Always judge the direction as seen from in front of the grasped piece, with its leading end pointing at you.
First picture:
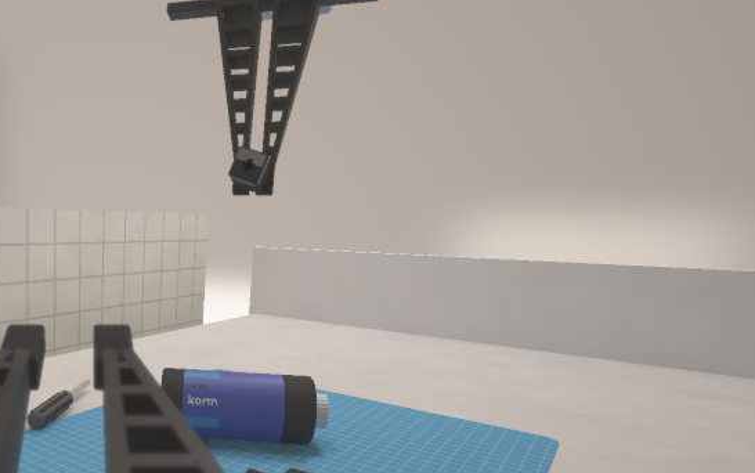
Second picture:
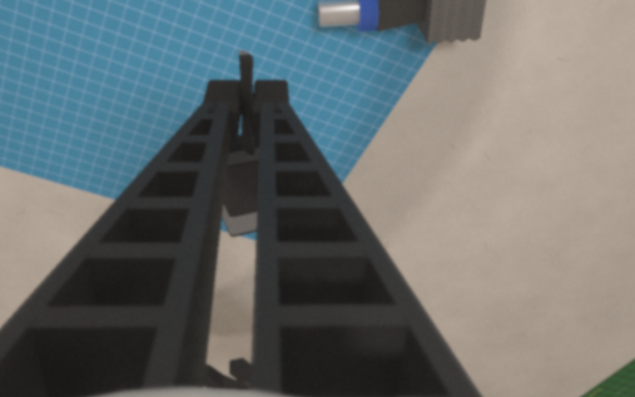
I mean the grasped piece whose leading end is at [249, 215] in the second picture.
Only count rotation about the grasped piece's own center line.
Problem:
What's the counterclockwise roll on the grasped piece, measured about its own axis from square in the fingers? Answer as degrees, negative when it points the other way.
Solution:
-19
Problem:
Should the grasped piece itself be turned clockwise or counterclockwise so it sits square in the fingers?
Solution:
Counterclockwise
